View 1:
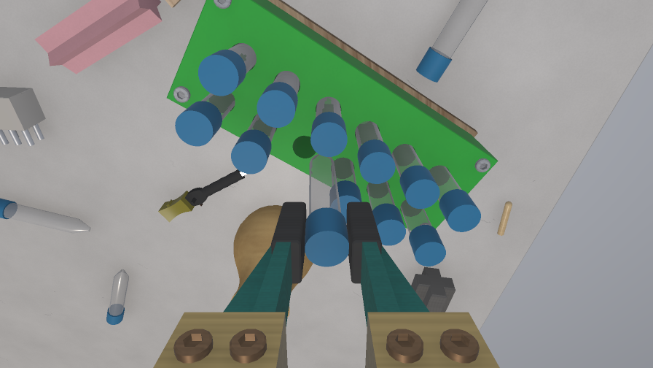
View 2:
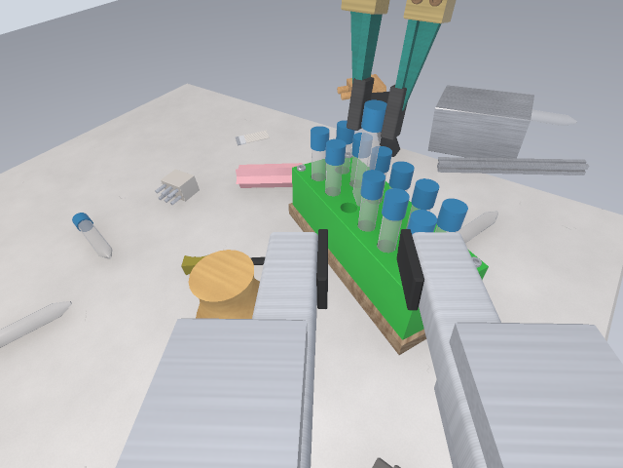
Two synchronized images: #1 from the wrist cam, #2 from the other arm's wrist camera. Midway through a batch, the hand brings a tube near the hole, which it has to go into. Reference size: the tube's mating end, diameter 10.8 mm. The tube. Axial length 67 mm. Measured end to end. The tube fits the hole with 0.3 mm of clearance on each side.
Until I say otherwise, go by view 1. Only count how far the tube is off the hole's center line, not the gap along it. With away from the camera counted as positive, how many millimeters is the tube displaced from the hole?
0.9 mm
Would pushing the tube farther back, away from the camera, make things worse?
Yes
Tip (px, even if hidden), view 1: (321, 156)
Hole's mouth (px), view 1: (304, 147)
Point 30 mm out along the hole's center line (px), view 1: (300, 176)
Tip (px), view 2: (359, 205)
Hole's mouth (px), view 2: (348, 207)
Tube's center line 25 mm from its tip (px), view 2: (364, 172)
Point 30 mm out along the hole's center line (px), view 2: (352, 169)
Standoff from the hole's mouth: 6.5 mm
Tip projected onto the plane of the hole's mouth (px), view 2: (358, 212)
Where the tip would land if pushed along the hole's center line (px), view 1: (321, 150)
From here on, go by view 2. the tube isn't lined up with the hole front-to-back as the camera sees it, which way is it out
forward, toward the camera
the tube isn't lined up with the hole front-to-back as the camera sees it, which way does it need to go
back, away from the camera
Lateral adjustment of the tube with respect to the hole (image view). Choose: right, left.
Left
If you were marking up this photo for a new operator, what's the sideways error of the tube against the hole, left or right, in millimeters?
Right, 6.6 mm
